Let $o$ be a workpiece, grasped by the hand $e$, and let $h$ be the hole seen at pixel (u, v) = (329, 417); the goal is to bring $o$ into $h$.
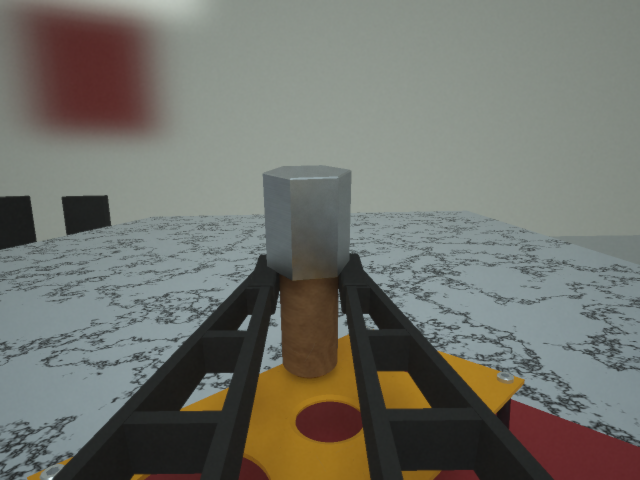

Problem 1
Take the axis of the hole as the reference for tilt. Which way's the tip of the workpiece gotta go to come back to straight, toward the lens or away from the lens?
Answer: Toward
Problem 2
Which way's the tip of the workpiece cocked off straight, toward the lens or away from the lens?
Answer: Away
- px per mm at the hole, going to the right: 2.9
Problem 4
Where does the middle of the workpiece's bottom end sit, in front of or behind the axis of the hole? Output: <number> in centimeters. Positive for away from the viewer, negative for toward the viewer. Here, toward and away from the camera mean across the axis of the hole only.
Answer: 3.30
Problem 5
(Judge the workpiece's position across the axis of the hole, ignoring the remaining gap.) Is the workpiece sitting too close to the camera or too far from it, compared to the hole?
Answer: Too far
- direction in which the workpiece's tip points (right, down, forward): [0.00, 0.95, 0.32]
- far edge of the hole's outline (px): (328, 397)
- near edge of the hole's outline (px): (331, 440)
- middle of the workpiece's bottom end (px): (310, 363)
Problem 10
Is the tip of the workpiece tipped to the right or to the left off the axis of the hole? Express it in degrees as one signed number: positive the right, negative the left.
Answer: -1
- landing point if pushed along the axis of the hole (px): (310, 370)
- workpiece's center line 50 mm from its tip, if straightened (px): (306, 248)
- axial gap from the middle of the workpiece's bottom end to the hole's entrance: 0.33 cm
